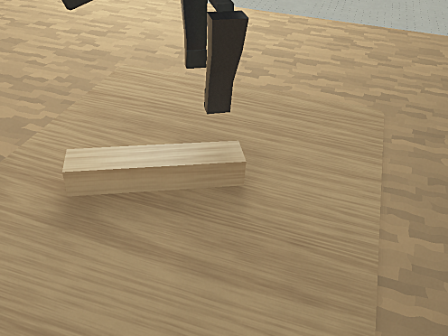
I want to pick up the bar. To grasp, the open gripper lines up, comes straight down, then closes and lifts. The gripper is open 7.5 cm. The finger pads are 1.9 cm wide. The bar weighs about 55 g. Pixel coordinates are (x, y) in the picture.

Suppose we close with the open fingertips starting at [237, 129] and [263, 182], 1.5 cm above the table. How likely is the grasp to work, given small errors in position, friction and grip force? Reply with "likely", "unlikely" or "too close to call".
too close to call
